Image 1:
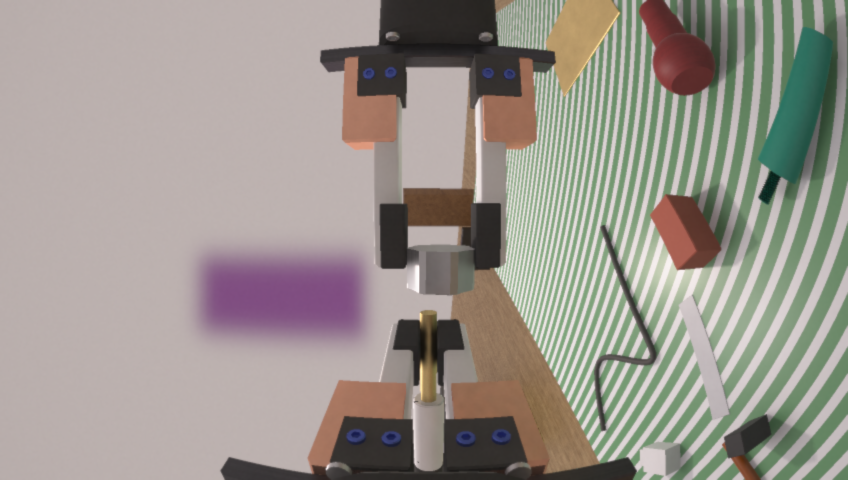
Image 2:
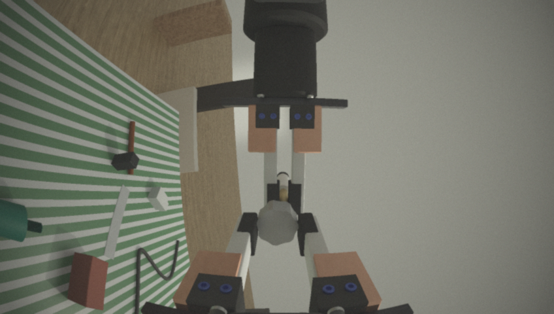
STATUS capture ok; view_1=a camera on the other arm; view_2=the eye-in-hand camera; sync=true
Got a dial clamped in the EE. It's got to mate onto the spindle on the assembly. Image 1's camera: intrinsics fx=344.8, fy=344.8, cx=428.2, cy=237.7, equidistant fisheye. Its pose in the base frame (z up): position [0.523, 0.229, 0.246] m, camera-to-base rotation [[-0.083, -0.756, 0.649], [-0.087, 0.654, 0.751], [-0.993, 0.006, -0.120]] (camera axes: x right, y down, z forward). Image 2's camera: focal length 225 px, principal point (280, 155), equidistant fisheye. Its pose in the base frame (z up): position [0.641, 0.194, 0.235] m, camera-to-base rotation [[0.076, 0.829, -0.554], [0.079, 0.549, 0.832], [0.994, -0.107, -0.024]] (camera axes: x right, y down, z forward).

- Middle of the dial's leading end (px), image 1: (440, 287)
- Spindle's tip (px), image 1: (428, 312)
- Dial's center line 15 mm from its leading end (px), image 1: (440, 248)
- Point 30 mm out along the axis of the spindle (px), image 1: (428, 235)
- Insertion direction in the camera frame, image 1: [0.00, 1.00, 0.09]
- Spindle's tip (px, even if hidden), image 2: (284, 210)
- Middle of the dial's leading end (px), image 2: (277, 217)
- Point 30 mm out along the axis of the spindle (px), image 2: (285, 230)
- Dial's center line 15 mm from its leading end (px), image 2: (277, 227)
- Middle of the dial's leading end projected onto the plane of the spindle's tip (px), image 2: (277, 211)
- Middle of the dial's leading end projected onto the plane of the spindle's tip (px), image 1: (440, 311)
